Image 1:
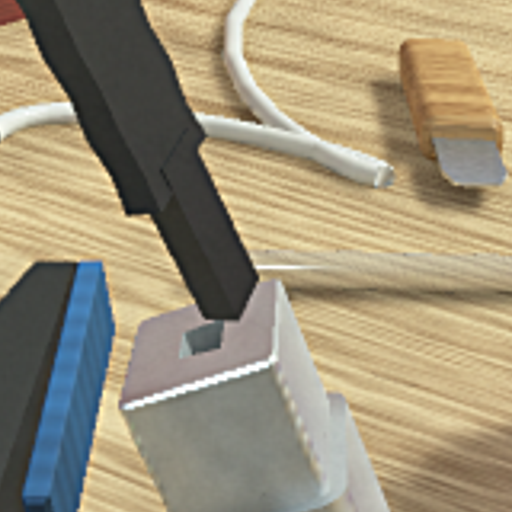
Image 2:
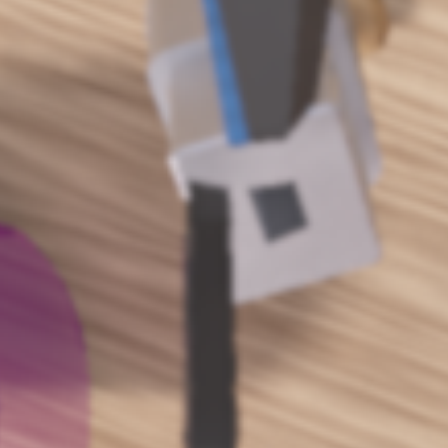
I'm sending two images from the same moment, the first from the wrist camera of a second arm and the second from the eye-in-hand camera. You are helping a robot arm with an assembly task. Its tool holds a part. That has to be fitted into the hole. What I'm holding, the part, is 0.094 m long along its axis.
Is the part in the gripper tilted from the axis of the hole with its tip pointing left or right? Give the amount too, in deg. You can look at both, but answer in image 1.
right, 3°
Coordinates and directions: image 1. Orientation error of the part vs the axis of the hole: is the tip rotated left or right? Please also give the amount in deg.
right, 3°
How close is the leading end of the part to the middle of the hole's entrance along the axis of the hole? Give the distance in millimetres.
6.3 mm
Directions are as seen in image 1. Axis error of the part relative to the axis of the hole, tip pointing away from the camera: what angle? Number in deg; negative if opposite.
10
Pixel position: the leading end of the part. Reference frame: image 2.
[207, 210]
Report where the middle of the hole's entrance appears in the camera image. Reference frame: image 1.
[201, 338]
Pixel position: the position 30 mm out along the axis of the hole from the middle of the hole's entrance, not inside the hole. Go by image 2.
[301, 382]
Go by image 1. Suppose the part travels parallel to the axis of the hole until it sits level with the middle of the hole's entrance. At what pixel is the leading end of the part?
[251, 350]
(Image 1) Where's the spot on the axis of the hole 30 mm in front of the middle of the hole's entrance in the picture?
[99, 105]
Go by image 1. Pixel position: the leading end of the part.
[231, 302]
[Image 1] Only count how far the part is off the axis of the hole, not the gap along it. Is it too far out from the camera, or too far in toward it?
Too far in toward the camera, 8.1 mm.
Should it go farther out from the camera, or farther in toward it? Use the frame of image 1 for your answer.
Farther out from the camera, 8.1 mm.
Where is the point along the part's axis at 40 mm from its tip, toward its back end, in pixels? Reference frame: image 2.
[208, 395]
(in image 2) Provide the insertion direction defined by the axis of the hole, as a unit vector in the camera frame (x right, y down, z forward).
[-0.02, -0.70, 0.71]
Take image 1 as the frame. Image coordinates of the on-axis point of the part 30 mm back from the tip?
[116, 72]
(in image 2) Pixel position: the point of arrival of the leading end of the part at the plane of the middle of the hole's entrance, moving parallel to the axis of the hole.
[204, 177]
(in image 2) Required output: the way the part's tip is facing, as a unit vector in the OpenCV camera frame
[0.03, -0.57, 0.82]
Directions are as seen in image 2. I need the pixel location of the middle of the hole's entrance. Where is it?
[279, 210]
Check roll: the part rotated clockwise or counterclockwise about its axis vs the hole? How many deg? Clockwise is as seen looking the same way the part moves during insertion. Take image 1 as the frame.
clockwise, 21°
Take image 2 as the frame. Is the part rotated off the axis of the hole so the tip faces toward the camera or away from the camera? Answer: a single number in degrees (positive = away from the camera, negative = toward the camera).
10
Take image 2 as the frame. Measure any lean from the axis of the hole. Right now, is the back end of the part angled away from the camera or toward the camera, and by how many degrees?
Toward the camera, 10 degrees
